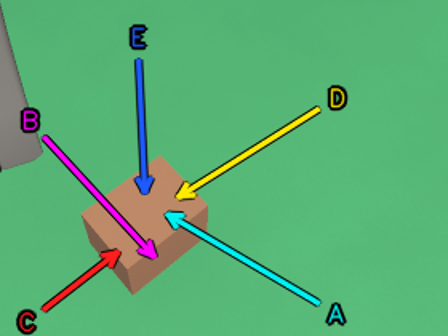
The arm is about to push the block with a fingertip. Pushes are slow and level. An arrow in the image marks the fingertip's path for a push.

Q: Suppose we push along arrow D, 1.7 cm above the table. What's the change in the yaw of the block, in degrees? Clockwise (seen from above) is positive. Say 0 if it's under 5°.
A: 0
